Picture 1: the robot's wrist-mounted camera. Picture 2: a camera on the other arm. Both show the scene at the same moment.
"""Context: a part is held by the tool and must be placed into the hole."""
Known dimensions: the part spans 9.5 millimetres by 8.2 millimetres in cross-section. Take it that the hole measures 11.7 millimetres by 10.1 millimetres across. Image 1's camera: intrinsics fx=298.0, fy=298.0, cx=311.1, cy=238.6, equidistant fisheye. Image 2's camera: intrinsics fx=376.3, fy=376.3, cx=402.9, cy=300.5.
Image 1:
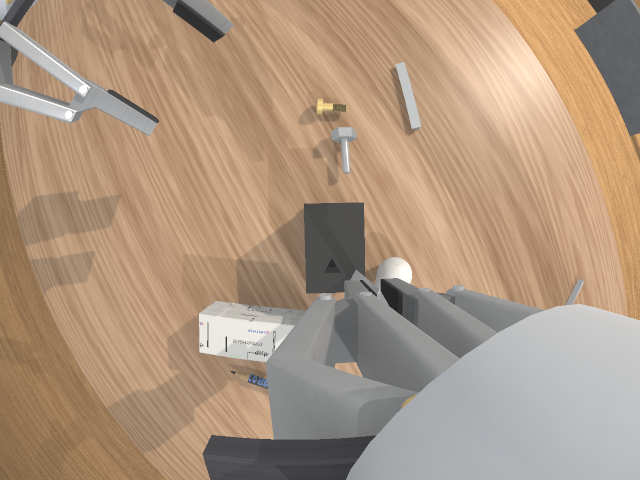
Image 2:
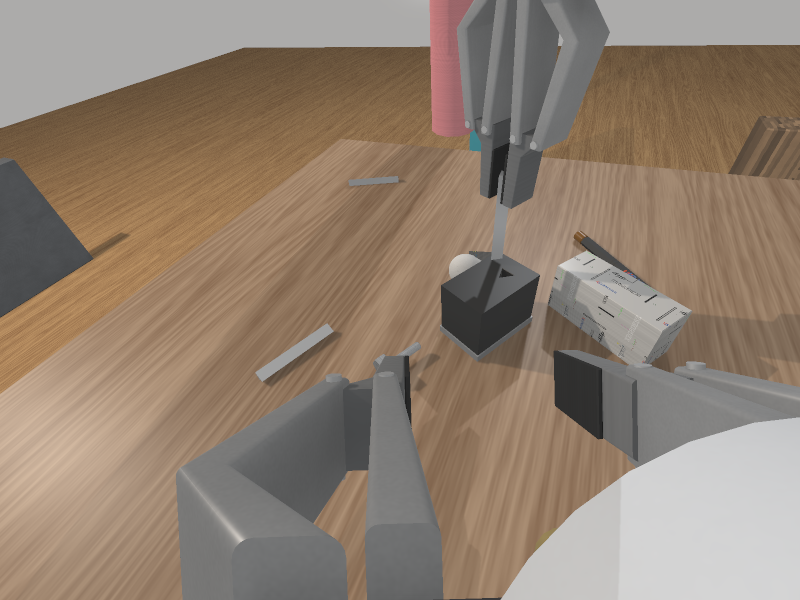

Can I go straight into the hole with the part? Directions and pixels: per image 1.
Not yet. Move the part 16.9 mm left and 6.2 mm toward the top of the picture. Then push it straight in.
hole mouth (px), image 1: x=332, y=267
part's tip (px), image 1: x=356, y=277
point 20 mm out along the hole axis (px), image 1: x=334, y=271
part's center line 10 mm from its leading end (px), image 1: x=358, y=279
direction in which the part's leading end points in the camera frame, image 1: [-0.01, -0.03, 1.00]
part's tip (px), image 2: x=495, y=257
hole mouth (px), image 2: x=505, y=273
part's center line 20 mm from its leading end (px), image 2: x=497, y=236
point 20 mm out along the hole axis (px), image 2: x=508, y=253
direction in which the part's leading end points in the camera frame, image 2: [0.08, 0.73, 0.68]
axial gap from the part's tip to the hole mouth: 3.3 mm
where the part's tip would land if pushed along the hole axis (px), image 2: x=495, y=260
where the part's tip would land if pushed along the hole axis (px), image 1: x=355, y=276
